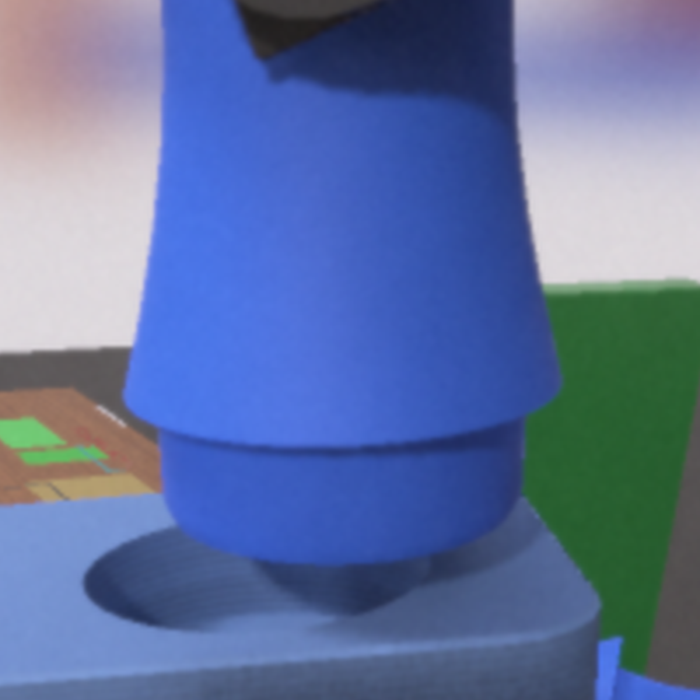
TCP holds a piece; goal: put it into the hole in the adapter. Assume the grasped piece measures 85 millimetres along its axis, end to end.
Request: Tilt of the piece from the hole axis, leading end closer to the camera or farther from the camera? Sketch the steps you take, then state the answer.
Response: Leading end at (341, 503)
20 mm back along its center line: (337, 163)
If it were straight, that would be at (329, 162)
The difference has a component of 1.0 px closer to the camera
At about 1.95 px/mm, that's 1.0 / 1.95 = 0.5 mm
Its rear end leans asin(0.5 / 20) = 1° that way, so its leading end points farther from the camera
Final answer: Farther

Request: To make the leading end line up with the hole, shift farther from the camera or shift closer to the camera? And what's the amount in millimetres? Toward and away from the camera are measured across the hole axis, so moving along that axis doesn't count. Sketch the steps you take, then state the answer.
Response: Leading end at (341, 503), hole at (255, 567)
Gap along the axis ≈ 4.3 mm
Pushed straight in, it lands at (343, 569)
Its miss has a component of 6.8 px closer to the camera
Scale that way ≈ 5.29 px/mm
Offset = 6.8 / 5.29 = 1.3 mm
Final answer: 1.3 mm farther

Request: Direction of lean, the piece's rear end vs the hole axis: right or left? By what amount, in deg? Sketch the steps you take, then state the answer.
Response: Leading end at (341, 503)
20 mm back along its center line: (337, 163)
If it were straight, that would be at (329, 162)
The difference has a component of 7.6 px right
At about 17.83 px/mm, that's 7.6 / 17.83 = 0.4 mm
Its rear end leans asin(0.4 / 20) = 1° that way, so its leading end points left
Final answer: 1 deg right

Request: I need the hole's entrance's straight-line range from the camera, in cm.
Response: 10.0 cm

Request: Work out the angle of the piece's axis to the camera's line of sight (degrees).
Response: 71
